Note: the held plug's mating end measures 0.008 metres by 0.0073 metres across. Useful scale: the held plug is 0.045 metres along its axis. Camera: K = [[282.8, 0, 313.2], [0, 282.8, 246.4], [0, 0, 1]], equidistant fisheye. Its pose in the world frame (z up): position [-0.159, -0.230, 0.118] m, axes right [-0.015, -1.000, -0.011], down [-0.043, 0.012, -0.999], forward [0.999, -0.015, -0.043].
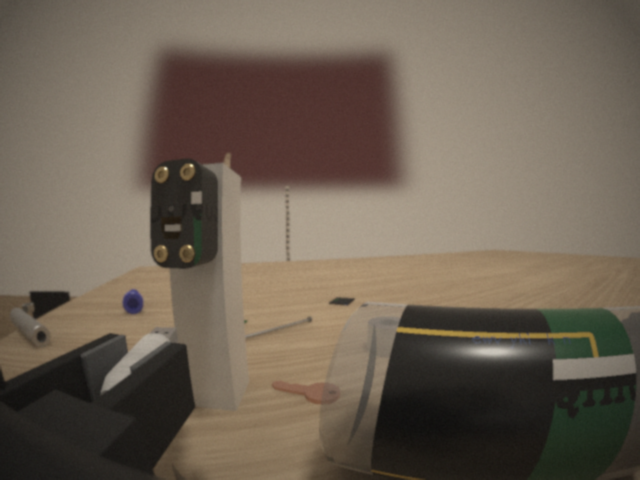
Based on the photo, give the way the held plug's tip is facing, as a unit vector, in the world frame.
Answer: [0.98, 0.21, 0.00]
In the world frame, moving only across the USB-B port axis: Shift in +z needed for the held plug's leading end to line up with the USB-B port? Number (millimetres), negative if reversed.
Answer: +37.8
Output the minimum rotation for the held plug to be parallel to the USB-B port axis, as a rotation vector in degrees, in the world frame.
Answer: [0, 0, -13]
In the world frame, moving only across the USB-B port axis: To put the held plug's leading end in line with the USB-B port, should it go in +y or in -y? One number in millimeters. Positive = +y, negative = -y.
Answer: +0.1
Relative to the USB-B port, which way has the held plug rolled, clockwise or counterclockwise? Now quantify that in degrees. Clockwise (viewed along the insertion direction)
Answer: 1° clockwise
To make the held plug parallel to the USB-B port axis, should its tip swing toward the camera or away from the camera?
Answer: toward
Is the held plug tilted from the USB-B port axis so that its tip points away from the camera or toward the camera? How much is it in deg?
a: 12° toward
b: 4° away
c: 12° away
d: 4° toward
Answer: c
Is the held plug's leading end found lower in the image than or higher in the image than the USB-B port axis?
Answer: lower
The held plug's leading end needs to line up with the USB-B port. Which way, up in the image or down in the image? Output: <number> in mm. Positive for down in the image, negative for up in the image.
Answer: -36.1
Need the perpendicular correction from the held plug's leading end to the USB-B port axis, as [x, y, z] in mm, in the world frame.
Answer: [0.0, 0.1, 37.8]
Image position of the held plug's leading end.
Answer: [167, 337]
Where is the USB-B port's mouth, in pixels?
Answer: [171, 227]
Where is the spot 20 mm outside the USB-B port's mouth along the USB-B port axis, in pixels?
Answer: [140, 226]
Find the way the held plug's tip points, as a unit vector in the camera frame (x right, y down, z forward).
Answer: [-0.22, -0.04, 0.97]
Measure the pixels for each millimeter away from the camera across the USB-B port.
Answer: 2.4
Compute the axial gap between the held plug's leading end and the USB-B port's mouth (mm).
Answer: 8.9
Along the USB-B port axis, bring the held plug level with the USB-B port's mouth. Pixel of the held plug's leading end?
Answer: [178, 329]
